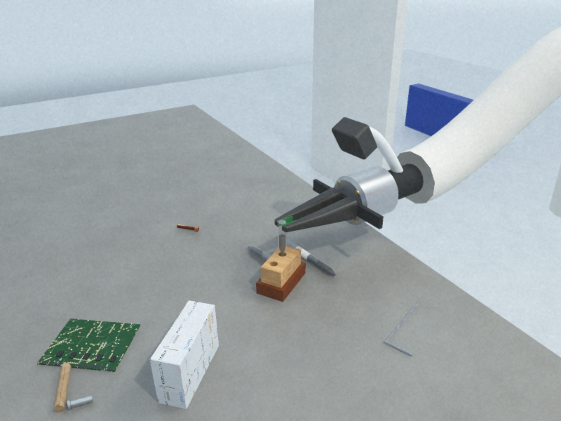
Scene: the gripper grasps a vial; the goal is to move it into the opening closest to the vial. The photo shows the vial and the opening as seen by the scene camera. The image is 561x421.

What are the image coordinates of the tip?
[282, 254]

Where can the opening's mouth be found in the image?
[282, 254]

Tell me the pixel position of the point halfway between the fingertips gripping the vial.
[279, 226]

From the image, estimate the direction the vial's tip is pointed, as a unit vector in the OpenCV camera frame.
[0.02, 0.88, 0.48]

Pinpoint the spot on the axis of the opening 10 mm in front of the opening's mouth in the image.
[282, 247]

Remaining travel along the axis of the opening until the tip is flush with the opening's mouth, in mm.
0.2 mm

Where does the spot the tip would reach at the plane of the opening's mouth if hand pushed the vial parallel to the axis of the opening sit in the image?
[282, 254]

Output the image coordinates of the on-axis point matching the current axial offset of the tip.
[282, 254]
